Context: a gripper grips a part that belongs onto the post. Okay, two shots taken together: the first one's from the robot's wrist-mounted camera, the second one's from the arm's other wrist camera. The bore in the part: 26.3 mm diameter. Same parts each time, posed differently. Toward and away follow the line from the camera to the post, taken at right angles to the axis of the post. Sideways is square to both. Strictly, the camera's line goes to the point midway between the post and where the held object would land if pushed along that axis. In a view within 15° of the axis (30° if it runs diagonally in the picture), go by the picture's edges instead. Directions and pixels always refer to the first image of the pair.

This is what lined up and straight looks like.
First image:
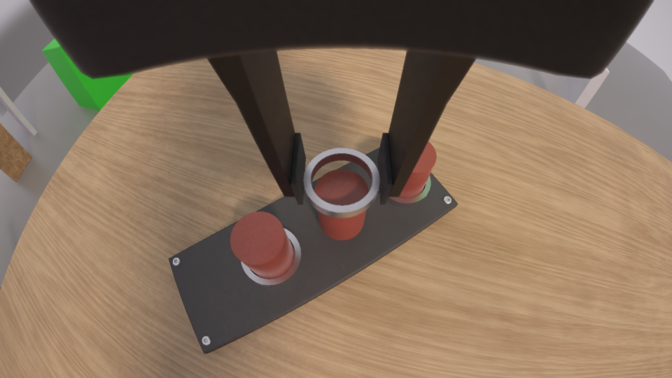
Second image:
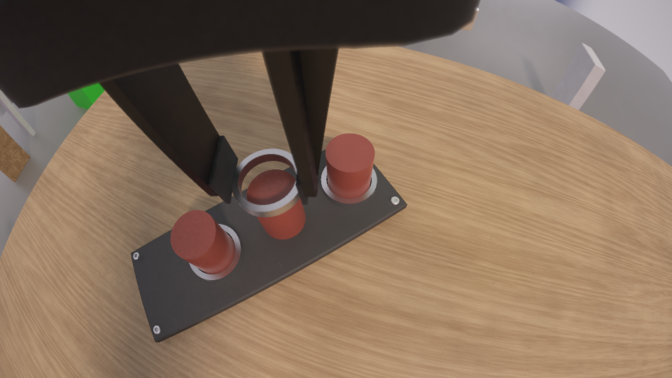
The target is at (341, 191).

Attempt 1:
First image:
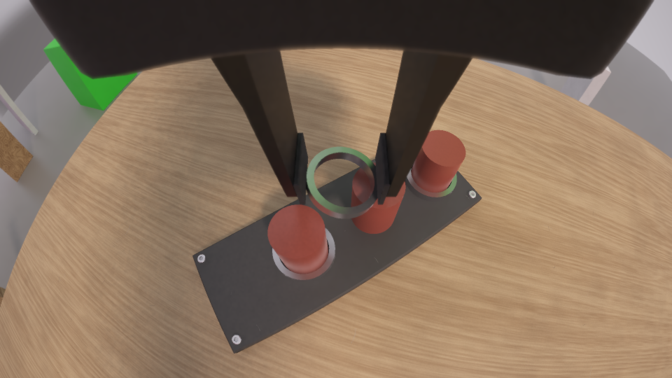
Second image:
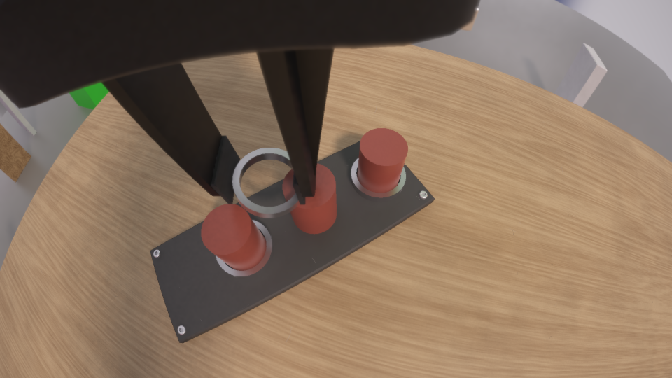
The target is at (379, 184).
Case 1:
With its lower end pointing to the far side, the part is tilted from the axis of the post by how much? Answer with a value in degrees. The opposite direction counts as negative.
2

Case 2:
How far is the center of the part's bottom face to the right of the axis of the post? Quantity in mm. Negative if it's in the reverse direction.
-17

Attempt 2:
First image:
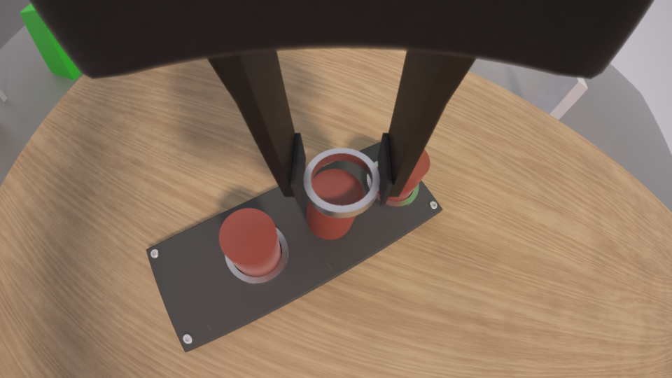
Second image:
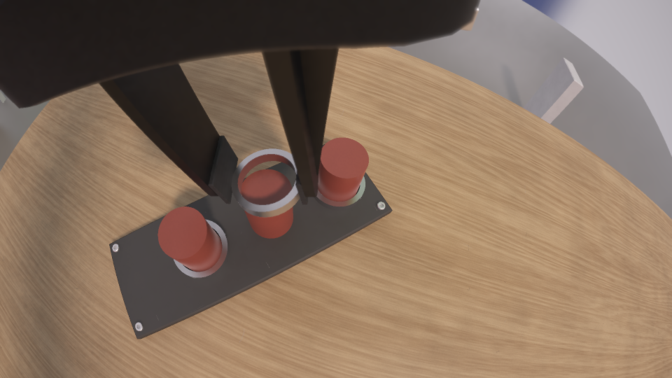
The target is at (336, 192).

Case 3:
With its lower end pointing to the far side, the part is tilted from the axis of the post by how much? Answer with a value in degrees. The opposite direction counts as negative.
0

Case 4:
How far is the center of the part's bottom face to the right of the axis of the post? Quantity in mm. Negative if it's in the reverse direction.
1

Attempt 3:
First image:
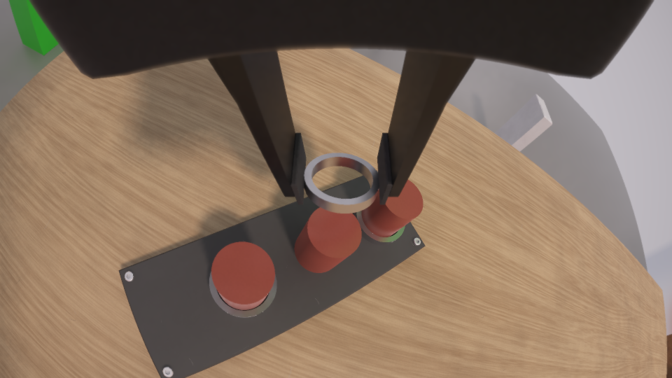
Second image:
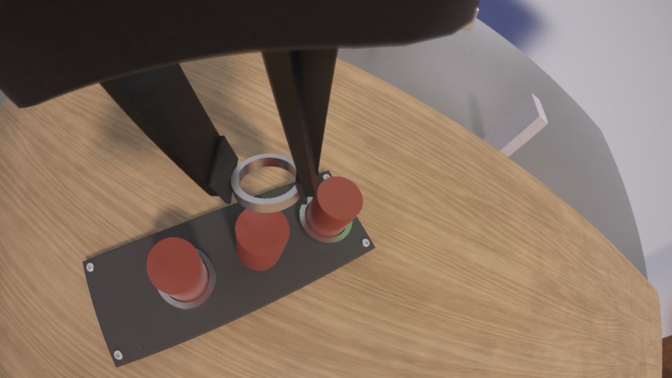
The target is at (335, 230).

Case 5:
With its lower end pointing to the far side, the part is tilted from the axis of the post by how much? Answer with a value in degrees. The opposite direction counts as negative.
-7

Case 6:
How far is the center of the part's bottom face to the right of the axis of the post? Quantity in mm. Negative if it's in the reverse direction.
-10

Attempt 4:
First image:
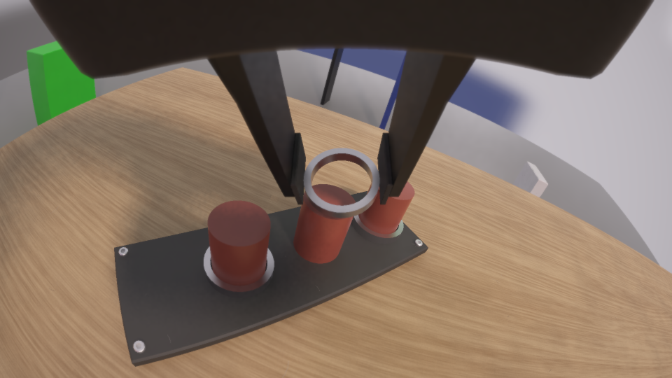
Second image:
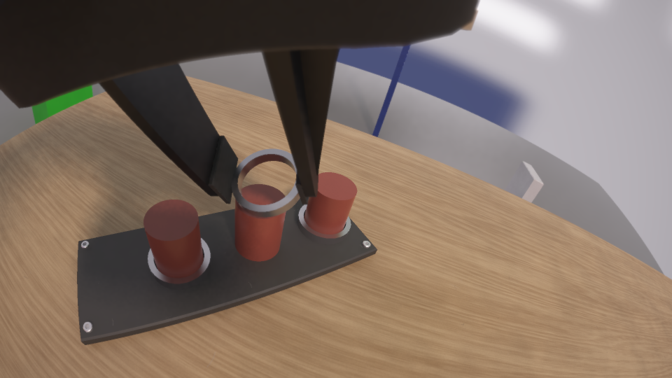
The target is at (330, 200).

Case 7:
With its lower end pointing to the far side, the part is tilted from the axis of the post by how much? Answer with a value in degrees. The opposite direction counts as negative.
26

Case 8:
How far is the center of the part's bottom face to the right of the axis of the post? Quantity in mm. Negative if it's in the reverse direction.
3
